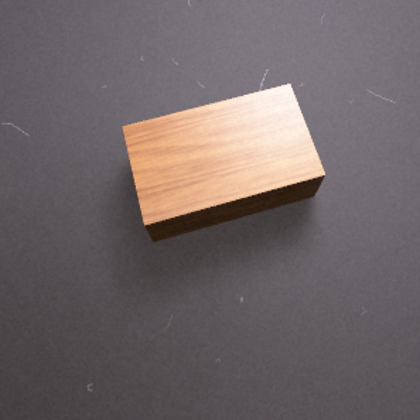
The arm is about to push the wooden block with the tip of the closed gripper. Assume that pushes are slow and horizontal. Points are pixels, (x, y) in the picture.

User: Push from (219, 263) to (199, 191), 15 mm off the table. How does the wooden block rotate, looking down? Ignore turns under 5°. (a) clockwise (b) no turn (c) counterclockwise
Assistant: a
